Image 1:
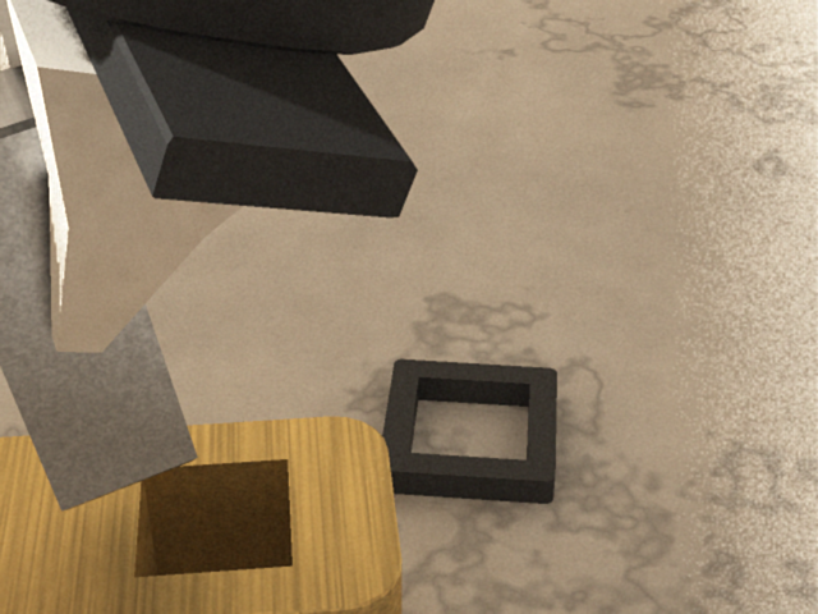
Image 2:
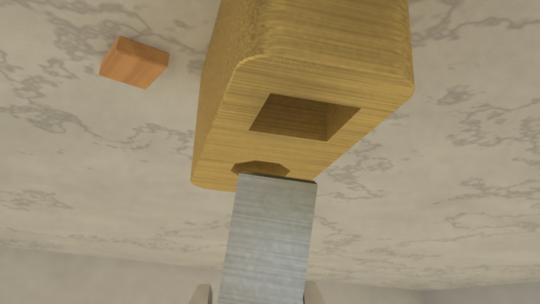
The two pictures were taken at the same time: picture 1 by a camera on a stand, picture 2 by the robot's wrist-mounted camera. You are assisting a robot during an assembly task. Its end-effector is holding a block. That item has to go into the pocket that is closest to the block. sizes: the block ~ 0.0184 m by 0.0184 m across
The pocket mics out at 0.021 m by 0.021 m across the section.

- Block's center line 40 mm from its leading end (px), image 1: [20, 194]
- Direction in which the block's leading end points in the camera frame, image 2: [0.15, -0.97, 0.21]
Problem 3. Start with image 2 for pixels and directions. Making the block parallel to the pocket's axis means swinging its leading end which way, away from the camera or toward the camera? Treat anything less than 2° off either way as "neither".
Away
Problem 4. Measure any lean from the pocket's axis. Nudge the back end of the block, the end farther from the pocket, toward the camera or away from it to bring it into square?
Toward the camera
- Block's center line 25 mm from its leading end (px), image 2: [264, 283]
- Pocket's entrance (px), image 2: [301, 119]
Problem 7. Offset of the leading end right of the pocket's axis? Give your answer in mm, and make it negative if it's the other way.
-5.0
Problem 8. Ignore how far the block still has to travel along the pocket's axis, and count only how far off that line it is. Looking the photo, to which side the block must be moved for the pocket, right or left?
Right
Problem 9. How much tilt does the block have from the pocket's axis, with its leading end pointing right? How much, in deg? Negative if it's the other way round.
7
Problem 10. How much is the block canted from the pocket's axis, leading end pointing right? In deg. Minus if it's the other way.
7
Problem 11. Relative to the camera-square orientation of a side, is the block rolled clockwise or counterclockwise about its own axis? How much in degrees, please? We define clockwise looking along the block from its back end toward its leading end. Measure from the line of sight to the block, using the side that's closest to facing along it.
Counterclockwise, 3°
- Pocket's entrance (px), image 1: [214, 515]
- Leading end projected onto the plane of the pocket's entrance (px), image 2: [280, 137]
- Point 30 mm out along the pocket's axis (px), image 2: [299, 246]
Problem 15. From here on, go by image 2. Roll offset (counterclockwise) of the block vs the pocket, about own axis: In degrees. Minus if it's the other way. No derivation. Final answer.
17
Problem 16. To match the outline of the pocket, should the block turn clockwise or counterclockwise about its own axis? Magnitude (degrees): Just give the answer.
Clockwise, 17°
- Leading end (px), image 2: [279, 181]
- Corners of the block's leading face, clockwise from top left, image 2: [243, 170], [314, 180], [311, 190], [249, 182]
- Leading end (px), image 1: [117, 450]
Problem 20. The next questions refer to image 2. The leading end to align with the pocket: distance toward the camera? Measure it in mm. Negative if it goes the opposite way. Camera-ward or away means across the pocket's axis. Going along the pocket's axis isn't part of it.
11.1
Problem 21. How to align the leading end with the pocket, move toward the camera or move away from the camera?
Toward
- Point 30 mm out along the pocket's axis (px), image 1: [195, 346]
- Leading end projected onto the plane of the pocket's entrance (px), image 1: [127, 513]
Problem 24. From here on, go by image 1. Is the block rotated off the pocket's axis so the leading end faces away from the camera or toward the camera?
Toward
